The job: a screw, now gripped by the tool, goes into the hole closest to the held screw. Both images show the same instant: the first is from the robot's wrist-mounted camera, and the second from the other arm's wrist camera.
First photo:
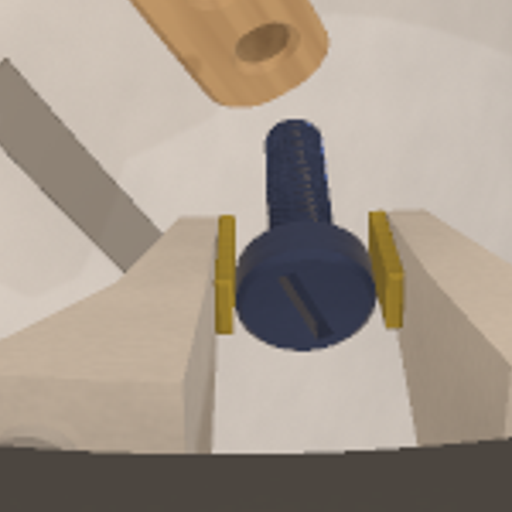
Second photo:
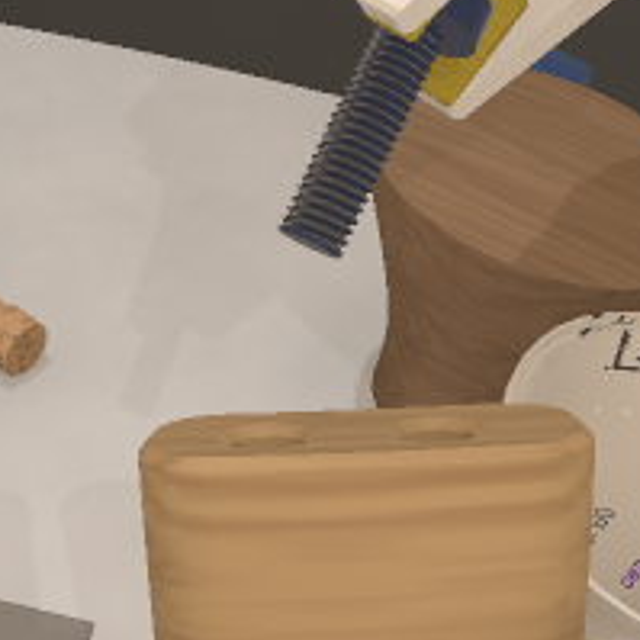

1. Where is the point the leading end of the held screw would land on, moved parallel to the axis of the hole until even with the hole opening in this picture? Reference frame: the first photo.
[243, 36]
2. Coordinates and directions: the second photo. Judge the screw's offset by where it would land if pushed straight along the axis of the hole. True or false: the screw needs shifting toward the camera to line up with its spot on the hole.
True
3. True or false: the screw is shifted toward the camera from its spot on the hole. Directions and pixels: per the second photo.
False
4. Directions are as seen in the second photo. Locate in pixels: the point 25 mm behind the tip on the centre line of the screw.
[403, 45]
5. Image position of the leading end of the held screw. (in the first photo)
[293, 141]
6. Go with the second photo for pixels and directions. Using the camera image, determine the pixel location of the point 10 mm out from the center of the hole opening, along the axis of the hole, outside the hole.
[262, 345]
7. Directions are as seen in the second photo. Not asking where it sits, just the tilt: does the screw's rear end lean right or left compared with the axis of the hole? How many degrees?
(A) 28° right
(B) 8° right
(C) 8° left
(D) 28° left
A
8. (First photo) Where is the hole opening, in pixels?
[265, 48]
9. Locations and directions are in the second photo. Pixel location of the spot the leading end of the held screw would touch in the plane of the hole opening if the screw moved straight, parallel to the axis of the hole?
[315, 429]
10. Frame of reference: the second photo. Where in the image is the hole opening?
[266, 435]
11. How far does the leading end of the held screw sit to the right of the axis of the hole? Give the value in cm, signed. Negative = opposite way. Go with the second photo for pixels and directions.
0.54
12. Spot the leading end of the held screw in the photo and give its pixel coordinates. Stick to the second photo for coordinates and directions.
[308, 244]
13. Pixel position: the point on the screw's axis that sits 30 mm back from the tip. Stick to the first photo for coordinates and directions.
[304, 285]
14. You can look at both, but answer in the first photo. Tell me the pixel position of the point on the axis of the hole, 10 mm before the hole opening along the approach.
[289, 97]
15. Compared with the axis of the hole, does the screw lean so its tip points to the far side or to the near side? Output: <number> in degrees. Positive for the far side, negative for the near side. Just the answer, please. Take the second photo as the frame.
-8
